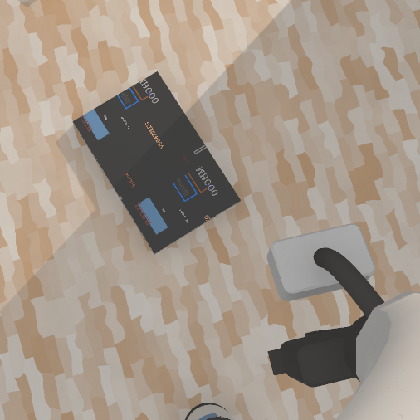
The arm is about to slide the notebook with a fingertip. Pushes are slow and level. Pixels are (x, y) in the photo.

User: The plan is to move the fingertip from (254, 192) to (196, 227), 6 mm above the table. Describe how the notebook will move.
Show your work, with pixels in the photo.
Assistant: In the photo, it goes mostly left.
The center of mass is at (155, 161).
The push's line passes below the center of mass.
Pushing left, below the center of mass, turns it clockwise.
Answer: It slides, and turns clockwise by about 25° (seen from above).
